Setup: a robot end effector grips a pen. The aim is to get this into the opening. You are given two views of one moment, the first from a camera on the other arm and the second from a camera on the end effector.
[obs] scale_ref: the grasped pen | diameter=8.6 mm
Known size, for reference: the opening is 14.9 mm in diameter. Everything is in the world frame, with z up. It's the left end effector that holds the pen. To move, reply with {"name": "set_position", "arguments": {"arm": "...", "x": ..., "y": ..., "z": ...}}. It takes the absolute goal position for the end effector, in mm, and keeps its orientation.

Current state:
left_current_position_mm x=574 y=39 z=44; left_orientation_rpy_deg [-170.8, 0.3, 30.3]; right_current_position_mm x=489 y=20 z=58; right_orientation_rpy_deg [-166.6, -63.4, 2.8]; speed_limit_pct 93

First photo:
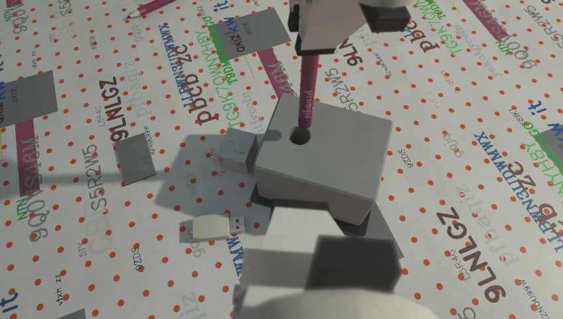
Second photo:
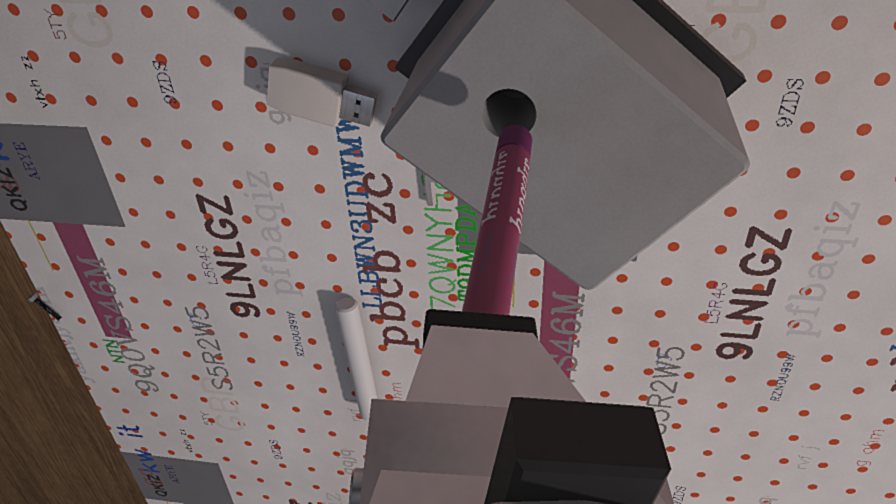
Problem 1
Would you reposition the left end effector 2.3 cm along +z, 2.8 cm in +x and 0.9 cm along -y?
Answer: {"name": "set_position", "arguments": {"arm": "left", "x": 602, "y": 30, "z": 67}}
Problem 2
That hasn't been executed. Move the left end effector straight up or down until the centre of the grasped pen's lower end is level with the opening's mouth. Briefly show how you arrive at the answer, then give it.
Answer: Now at x=574 y=39 z=44
Move by x=0 y=0 z=-13
x: 574 + 0 = 574
y: 39 + 0 = 39
z: 44 - 13 = 31
Final answer: {"name": "set_position", "arguments": {"arm": "left", "x": 574, "y": 39, "z": 31}}
